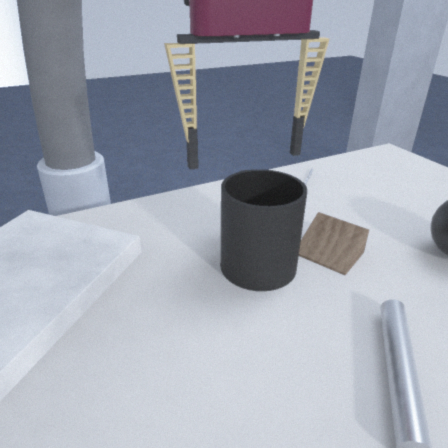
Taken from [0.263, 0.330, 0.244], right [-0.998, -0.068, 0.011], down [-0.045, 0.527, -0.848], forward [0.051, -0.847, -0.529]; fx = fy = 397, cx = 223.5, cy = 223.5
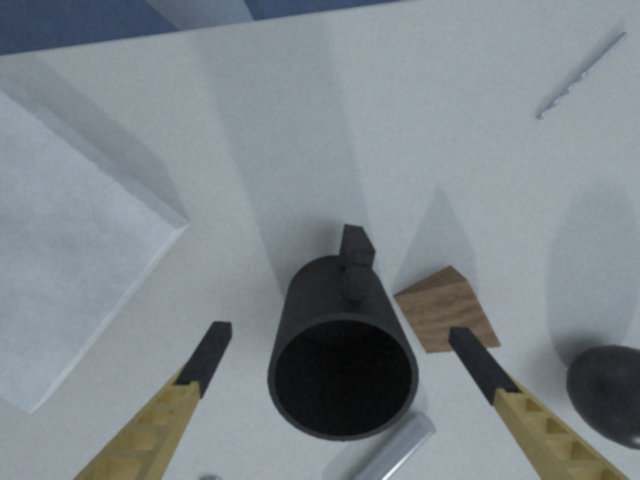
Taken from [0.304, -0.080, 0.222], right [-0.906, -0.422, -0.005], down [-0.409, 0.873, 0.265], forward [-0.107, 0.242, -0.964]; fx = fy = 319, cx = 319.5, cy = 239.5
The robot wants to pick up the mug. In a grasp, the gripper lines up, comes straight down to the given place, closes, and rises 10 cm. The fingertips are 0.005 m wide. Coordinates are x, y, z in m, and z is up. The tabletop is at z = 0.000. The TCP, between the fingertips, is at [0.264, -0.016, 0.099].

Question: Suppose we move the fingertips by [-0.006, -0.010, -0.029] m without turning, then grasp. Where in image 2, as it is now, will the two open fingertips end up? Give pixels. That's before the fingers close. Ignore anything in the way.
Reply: [265, 288] and [446, 292]

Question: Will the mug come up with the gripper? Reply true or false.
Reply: true
